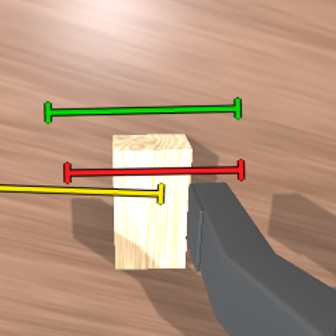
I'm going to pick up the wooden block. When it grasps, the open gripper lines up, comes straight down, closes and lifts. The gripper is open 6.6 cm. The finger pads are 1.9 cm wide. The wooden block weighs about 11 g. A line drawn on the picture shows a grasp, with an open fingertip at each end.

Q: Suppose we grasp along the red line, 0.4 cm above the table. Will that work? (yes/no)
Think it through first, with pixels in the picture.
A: Open fingertips: (67, 173) and (241, 170)
Way in: clear.
The fingers overlap it by 1.0 cm from their tips.
Width at the pads: 2.6 cm
Once gripped, the pads press on it head-on.
Weight: about 11 g
Center of mass: (149, 202), 1.2 cm horizontally from the middle of where it's gripped
The pads can hold that.
Answer: yes
